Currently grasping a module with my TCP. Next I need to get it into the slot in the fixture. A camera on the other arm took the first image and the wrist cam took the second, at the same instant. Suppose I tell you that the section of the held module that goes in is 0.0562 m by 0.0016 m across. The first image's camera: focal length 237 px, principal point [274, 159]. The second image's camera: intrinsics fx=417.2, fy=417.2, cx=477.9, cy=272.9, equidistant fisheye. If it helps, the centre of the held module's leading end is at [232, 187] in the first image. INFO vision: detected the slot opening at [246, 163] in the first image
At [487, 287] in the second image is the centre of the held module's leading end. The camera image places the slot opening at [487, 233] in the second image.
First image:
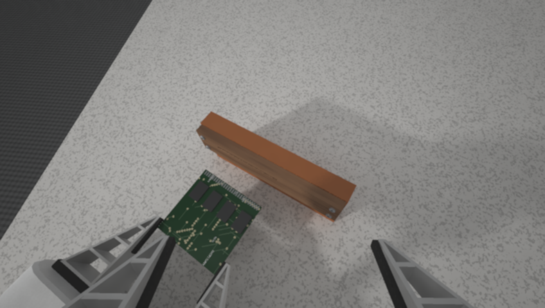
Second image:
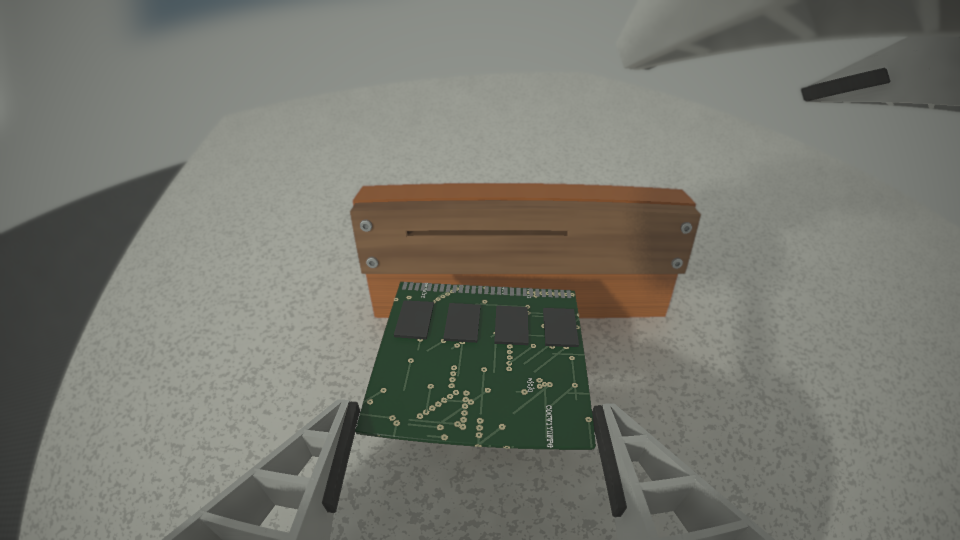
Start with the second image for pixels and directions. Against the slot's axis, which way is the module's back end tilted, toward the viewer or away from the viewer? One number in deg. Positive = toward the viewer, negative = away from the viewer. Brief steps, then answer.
Leading end at [487, 287]
50 mm back along its center line: [475, 425]
If it were straight, that would be at [484, 416]
The difference has a component of 9.8 px away from the viewer
At about 2.47 px/mm, that's 9.8 / 2.47 = 4.0 mm
Its back end leans asin(4.0 / 50) = 5° that way, so its leading end points toward the viewer
Answer: -5
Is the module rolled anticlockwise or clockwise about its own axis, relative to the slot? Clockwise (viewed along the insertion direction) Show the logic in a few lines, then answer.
Across its leading end, its midline runs from [402, 283] to [571, 291]
Matched to the slot, that would run from [403, 285] to [572, 289]
So it's rolled about 2° clockwise
Answer: clockwise
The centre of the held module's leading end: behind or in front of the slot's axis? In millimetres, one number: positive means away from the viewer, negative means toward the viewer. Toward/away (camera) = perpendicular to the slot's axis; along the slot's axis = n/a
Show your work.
The second image: leading end at [487, 287], slot at [487, 233]
The first image: leading end at [232, 187], slot at [246, 163]
Let g be the gap along the axis, d the offset away from the second image's camera, and s the offset to the right in the second image
s ≈ 0.2 mm
In the second image it looks 17.2 mm out along the axis: 0.48 g + 0.88 d = 17.2
In the first image it looks 21.6 mm out along the axis: 0.95 g + 0.28 d - 0.11 s = 21.6
Solving: g = 20.3 mm, d = 8.5 mm
Answer: 8.5
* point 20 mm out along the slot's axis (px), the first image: [230, 183]
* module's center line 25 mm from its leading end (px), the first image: [212, 214]
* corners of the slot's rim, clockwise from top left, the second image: [408, 231], [566, 231], [566, 236], [408, 236]
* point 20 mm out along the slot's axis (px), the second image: [486, 264]
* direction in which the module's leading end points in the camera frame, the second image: [0.07, -0.62, 0.78]
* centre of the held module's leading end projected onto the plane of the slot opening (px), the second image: [487, 254]
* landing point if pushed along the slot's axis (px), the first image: [247, 167]
